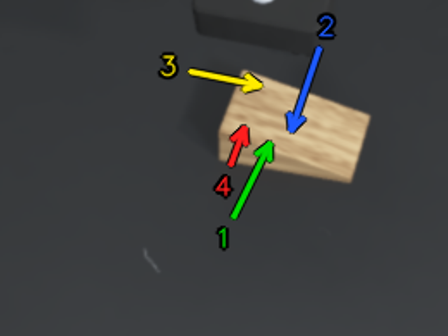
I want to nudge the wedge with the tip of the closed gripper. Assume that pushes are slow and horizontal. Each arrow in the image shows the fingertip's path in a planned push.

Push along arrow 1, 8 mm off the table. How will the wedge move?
It slides along with almost no turn.
